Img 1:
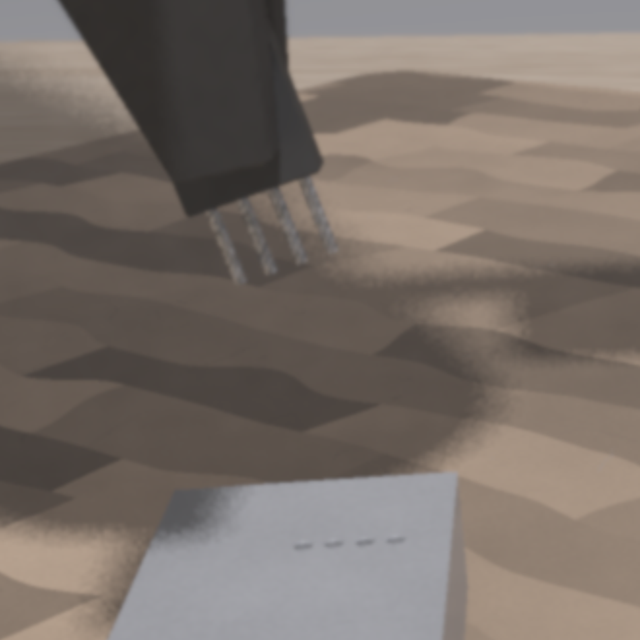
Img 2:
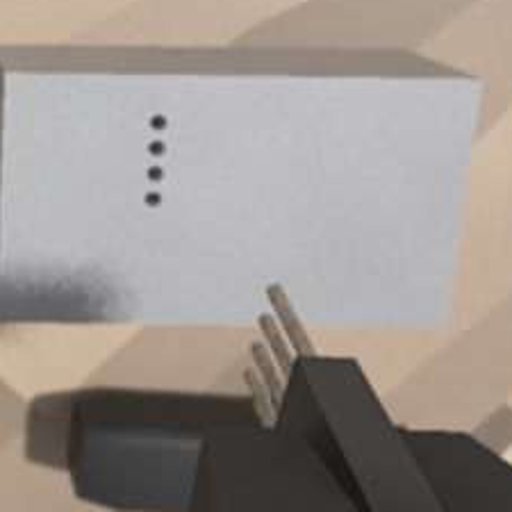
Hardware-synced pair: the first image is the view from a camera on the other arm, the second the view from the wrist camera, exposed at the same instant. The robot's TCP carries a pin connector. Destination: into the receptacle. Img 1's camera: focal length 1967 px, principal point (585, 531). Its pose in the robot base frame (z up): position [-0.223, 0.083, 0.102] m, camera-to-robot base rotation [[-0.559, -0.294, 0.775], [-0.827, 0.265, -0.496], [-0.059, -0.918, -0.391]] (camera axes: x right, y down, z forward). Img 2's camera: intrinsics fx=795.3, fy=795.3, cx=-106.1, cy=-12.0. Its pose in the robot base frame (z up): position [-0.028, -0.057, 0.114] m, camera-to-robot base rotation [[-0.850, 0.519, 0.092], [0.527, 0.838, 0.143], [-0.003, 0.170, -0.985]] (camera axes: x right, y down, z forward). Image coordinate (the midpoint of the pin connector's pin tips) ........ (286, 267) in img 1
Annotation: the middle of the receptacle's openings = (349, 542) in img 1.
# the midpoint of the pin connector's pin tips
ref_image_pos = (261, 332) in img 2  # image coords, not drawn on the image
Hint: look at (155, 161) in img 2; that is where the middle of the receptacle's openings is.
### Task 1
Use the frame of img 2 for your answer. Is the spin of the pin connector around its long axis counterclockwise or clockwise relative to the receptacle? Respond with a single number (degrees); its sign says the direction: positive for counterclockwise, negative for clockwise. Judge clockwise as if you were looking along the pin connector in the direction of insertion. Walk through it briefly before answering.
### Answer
Across its tip, its midline runs from (253, 332) to (269, 333)
Matched to the receptacle, that would run from (253, 332) to (269, 333)
So it's rolled about 0°
Final answer: 0

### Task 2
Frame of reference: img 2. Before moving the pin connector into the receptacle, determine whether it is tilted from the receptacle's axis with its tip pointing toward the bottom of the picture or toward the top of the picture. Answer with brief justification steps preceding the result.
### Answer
Tip at (261, 332)
10 mm back along its center line: (309, 435)
If it were straight, that would be at (319, 409)
The difference has a component of 29.8 px toward the bottom of the picture
At about 11.41 px/mm, that's 29.8 / 11.41 = 2.6 mm
Its tail end leans asin(2.6 / 10) = 15° that way, so its tip points toward the top of the picture
Final answer: up

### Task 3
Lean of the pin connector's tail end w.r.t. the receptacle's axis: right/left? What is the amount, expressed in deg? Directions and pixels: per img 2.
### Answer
2 deg left

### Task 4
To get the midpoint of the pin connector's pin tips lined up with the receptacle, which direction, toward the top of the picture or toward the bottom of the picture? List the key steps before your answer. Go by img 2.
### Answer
Tip at (261, 332), receptacle at (155, 161)
Gap along the axis ≈ 32.2 mm
Pushed straight in, it lands at (150, 185)
Its miss has a component of 24.0 px toward the bottom of the picture
Scale that way ≈ 7.28 px/mm
Offset = 24.0 / 7.28 = 3.3 mm
Final answer: up
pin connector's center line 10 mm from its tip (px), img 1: (251, 179)
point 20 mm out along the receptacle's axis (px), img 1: (329, 374)
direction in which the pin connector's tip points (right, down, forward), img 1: [0.32, 0.88, 0.35]
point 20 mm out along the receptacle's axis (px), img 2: (216, 235)
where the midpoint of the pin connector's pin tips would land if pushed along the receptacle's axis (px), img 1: (320, 542)
